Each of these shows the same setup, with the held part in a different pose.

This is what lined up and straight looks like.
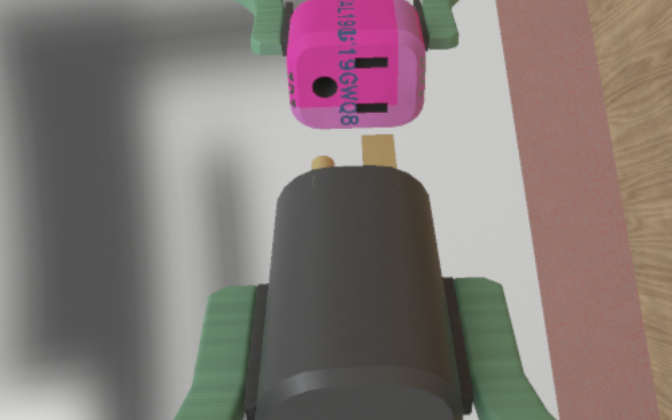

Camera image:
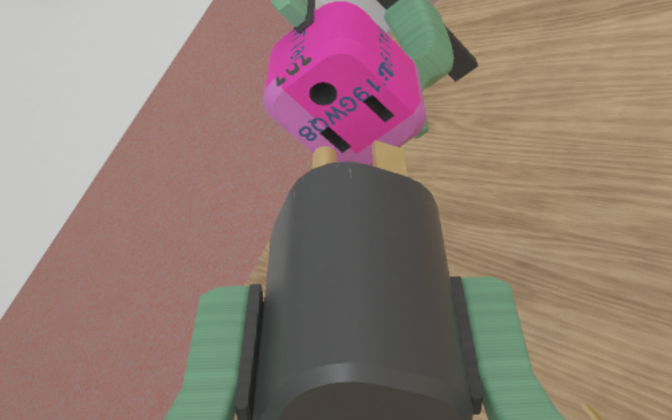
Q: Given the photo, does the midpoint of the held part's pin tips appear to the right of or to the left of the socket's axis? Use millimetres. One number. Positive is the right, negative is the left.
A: 2.0
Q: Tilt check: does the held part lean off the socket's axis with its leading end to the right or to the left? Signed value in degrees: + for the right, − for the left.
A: 0
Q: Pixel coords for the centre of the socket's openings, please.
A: (341,110)
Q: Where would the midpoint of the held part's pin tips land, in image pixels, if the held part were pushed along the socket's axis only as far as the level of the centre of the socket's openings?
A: (350,118)
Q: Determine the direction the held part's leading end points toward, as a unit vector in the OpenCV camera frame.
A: [-0.04, -0.55, 0.83]
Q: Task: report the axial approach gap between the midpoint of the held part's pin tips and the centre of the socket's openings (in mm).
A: 15.1

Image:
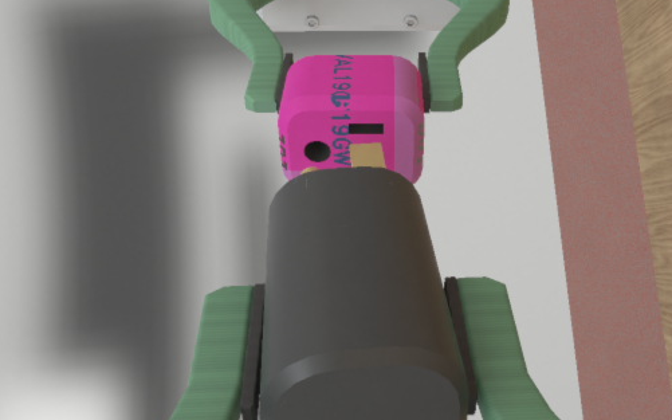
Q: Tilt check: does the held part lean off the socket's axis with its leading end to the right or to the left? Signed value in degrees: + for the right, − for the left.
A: -6
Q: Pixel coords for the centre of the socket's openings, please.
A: (343,151)
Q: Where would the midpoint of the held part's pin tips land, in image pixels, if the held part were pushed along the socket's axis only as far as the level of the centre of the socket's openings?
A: (343,134)
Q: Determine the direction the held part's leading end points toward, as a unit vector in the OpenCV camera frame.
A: [-0.09, -0.48, 0.87]
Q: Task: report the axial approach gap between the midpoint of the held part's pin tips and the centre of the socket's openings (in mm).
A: 13.3

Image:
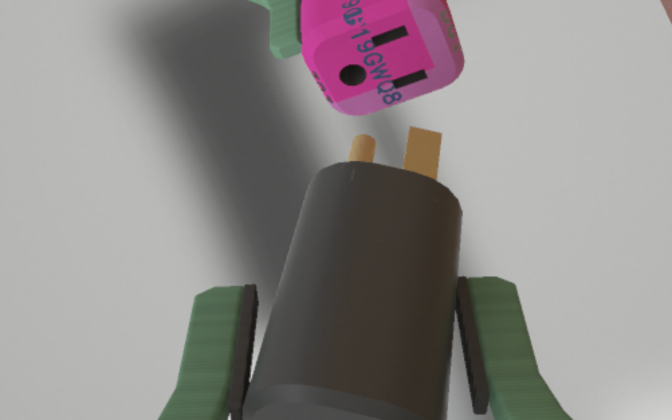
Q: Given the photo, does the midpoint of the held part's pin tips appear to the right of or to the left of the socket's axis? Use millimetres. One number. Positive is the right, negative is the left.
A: 0.8
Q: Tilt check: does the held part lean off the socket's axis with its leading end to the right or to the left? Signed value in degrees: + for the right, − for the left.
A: 14
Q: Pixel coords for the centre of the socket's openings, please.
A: (377,66)
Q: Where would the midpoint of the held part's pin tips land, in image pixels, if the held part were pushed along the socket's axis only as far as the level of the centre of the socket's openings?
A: (383,81)
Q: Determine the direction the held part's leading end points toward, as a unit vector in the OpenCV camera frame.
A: [0.16, -0.65, 0.75]
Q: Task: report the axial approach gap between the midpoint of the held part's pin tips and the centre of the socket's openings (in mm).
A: 20.9

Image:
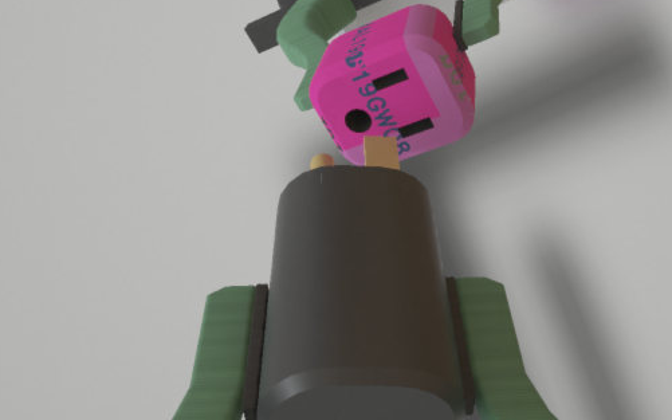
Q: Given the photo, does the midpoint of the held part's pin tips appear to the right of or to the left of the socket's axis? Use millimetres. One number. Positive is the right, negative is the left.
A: -3.2
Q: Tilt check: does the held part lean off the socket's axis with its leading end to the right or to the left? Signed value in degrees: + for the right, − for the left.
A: -12
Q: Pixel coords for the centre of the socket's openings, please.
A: (382,112)
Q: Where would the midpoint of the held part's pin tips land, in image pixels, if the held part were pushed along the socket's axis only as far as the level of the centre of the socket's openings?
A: (362,127)
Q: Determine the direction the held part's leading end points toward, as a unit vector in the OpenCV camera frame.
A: [-0.04, -0.55, 0.83]
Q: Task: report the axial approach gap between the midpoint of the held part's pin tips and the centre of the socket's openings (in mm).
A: 13.9

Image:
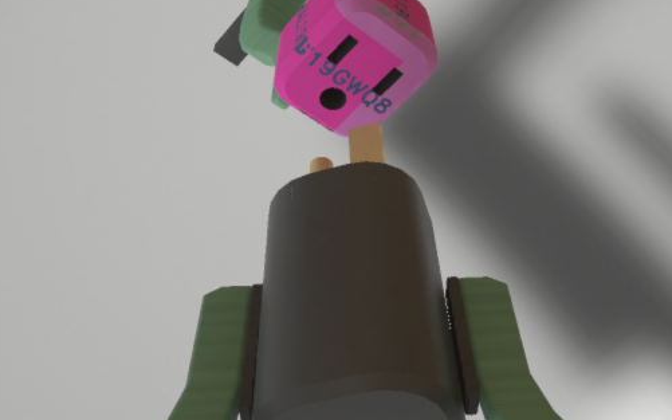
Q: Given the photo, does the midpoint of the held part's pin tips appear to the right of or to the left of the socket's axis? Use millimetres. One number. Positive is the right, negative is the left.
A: -0.6
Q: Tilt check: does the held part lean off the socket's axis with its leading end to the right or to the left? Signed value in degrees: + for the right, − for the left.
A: -1
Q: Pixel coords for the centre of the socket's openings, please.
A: (350,81)
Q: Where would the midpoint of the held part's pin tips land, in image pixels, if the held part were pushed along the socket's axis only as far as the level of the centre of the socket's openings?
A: (347,104)
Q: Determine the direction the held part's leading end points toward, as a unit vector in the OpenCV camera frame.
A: [-0.05, -0.59, 0.81]
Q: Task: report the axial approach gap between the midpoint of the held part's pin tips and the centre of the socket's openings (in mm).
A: 18.5

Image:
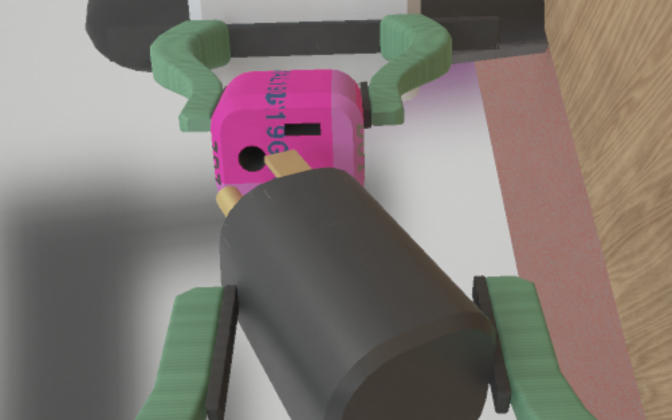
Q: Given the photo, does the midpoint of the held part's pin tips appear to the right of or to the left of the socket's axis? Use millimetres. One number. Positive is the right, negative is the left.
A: -3.6
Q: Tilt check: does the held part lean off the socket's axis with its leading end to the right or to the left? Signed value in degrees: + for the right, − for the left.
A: -29
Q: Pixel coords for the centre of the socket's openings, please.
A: (280,157)
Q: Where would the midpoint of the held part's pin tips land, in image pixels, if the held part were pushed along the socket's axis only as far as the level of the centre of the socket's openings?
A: (261,165)
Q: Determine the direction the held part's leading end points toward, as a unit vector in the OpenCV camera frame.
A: [-0.49, -0.41, 0.77]
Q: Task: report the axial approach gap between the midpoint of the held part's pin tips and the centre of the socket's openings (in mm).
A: 10.7

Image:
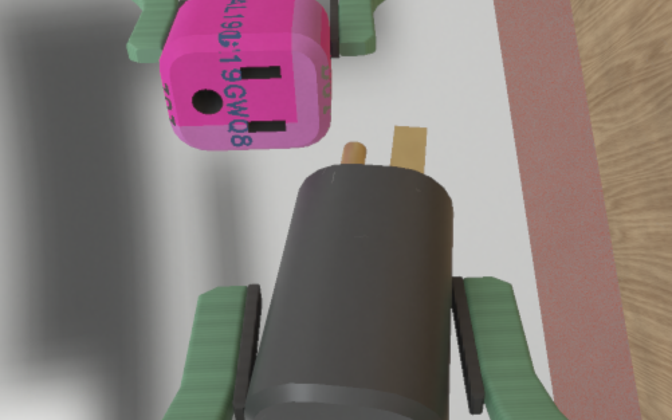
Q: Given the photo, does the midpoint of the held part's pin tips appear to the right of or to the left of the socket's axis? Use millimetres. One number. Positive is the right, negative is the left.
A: 29.4
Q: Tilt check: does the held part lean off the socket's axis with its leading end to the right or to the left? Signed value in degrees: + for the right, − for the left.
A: 8
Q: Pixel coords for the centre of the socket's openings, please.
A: (237,101)
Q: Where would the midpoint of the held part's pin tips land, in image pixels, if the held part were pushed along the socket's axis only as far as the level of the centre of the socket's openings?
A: (383,138)
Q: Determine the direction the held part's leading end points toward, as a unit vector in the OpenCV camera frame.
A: [0.11, -0.63, 0.77]
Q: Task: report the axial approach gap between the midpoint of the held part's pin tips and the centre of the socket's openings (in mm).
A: 3.9
